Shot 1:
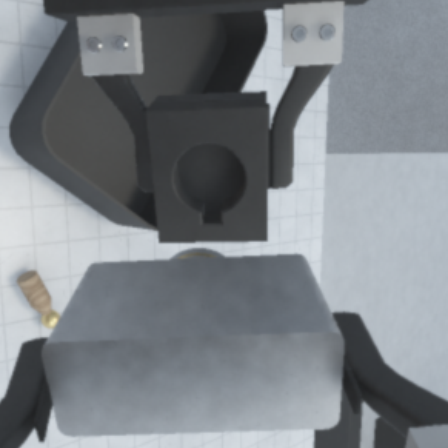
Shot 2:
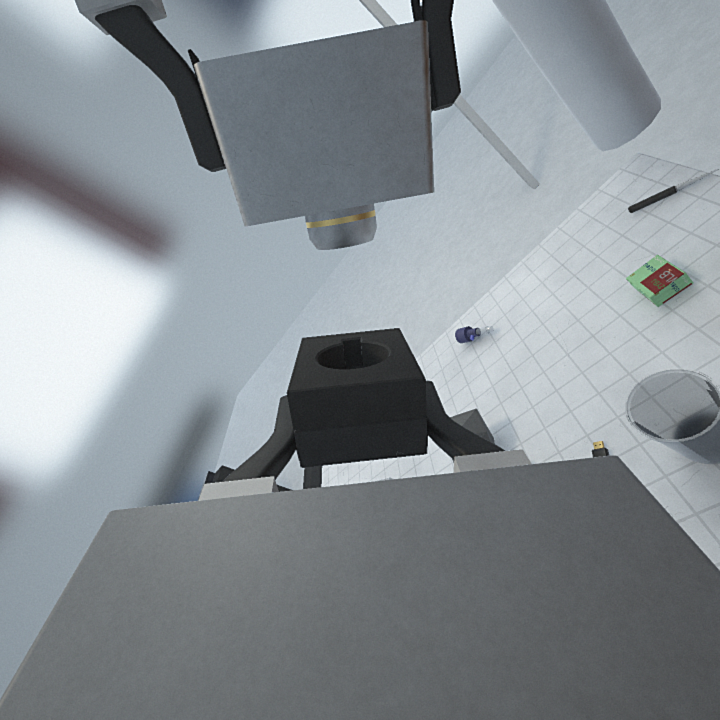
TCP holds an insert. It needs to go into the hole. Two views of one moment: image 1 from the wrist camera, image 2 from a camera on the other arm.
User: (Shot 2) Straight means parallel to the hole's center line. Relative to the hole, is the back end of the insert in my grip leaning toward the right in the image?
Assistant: No

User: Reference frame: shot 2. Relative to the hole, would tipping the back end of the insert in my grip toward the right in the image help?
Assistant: Yes

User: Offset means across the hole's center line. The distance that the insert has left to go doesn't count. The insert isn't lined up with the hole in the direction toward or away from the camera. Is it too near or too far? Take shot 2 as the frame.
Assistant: Too far

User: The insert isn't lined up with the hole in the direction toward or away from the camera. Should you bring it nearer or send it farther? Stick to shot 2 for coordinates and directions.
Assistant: Nearer

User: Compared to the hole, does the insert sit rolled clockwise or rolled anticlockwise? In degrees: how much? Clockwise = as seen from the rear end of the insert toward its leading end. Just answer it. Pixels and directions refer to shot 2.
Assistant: 0°

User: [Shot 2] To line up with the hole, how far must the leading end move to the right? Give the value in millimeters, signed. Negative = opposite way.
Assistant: -1.0

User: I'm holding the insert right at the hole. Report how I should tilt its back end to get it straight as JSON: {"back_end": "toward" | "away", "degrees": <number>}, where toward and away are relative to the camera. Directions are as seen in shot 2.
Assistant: {"back_end": "away", "degrees": 2}

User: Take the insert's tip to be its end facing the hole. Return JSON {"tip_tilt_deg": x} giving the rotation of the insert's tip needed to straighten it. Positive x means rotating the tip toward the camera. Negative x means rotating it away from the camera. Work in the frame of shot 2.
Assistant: {"tip_tilt_deg": 2}

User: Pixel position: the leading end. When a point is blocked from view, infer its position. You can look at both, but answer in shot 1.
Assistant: [199, 279]

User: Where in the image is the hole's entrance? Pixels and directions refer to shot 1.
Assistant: [209, 179]

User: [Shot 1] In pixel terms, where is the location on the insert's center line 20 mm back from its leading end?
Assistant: [197, 317]

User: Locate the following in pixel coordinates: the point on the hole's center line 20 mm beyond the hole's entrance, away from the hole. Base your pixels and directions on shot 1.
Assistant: [203, 204]

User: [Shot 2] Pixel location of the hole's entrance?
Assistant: [353, 353]

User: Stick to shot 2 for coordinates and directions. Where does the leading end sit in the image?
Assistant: [345, 243]

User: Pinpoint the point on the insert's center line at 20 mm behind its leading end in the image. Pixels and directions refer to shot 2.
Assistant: [332, 172]

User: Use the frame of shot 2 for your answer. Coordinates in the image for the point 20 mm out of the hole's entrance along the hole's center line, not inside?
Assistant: [346, 286]

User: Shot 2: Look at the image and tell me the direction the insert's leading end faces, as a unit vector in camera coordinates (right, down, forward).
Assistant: [0.16, 0.90, 0.41]

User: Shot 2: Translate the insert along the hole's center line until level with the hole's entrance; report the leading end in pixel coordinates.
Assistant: [354, 334]

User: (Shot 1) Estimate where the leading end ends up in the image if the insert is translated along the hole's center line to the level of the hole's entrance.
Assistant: [208, 233]

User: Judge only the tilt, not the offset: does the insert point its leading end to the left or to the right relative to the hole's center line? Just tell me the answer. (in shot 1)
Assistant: Left

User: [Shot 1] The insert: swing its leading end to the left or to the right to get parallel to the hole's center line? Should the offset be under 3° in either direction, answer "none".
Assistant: Right

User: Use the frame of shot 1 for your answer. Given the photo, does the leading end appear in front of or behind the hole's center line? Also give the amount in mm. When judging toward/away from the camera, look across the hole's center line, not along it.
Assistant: 17.1 mm behind

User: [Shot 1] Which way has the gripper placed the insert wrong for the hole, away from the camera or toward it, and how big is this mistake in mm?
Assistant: Away from the camera, 17.1 mm.

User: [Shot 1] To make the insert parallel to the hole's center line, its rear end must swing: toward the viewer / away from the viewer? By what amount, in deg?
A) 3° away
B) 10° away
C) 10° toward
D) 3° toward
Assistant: A

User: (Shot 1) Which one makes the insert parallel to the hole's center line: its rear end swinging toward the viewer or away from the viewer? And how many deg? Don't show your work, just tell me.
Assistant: 3° away
